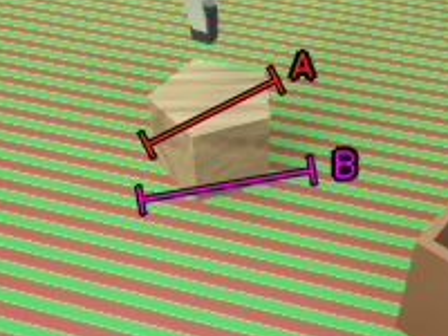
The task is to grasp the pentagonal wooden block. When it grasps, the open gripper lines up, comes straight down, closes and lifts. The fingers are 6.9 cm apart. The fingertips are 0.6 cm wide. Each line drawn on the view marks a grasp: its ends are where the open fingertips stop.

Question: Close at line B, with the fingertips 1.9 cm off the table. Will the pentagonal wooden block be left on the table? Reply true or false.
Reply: true
